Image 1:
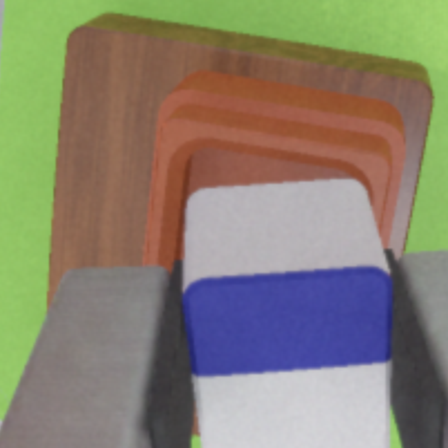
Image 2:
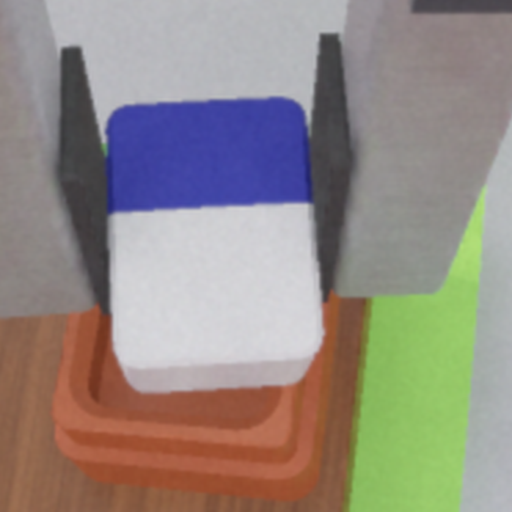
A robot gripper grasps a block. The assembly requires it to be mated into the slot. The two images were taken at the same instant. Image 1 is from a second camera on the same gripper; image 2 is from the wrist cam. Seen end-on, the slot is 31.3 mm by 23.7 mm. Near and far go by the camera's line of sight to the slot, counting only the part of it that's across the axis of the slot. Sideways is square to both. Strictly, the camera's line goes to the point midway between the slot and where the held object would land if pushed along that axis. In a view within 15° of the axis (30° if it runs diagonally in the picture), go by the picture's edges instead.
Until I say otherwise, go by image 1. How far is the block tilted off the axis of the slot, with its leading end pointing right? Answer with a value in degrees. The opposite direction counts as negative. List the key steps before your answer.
Leading end at [281, 282]
20 mm back along its center line: [292, 379]
If it were straight, that would be at [264, 354]
The difference has a component of 34.4 px right
At about 8.85 px/mm, that's 34.4 / 8.85 = 3.9 mm
Its back end leans asin(3.9 / 20) = 11° that way, so its leading end points left
Answer: -11
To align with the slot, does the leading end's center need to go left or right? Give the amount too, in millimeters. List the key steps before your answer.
Leading end at [281, 282], slot at [257, 271]
Gap along the axis ≈ 5.0 mm
Pushed straight in, it lands at [284, 267]
Its miss has a component of 25.7 px right
Scale that way ≈ 7.36 px/mm
Offset = 25.7 / 7.36 = 3.5 mm
Answer: left, 3.5 mm
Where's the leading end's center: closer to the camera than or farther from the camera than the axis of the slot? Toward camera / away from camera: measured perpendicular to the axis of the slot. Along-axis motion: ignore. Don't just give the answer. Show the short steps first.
Image 1: leading end at [281, 282], slot at [257, 271]
Image 2: leading end at [210, 270], slot at [187, 293]
Let g be the gap along the axis, d the offset away from image 1's camera, and s the offset to the right in image 1
s ≈ 3.5 mm
In image 1 it looks 0.4 mm out along the axis: 0.41 g + 0.91 d - 0.03 s = 0.4
In image 2 it looks 1.4 mm out along the axis: 0.41 g - 0.73 d - 0.55 s = 1.4
Solving: g = 5.0 mm, d = -1.7 mm
Answer: closer
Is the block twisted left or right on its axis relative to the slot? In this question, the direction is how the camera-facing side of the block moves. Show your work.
Across its leading end, its midline runs from [200, 288] to [361, 276]
Matched to the slot, that would run from [201, 275] to [360, 288]
So it's rolled about 11° left
Answer: left
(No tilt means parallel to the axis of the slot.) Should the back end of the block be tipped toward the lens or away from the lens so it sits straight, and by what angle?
Toward the lens, 8°
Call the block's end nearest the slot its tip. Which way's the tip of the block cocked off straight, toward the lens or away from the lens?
Toward
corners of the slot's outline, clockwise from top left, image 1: [184, 148], [362, 178], [325, 384], [161, 355]
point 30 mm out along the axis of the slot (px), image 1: [224, 380]
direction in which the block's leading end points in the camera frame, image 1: [-0.09, -0.41, 0.91]
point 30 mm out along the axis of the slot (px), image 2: [140, 188]
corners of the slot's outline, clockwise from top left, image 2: [119, 182], [292, 191], [262, 417], [79, 401]
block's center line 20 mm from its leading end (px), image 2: [212, 228]
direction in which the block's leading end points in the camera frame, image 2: [-0.07, 0.07, 1.00]
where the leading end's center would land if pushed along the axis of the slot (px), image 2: [216, 286]
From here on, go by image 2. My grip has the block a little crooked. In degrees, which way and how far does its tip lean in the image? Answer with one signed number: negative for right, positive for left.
5°
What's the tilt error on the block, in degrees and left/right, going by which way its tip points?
5° left
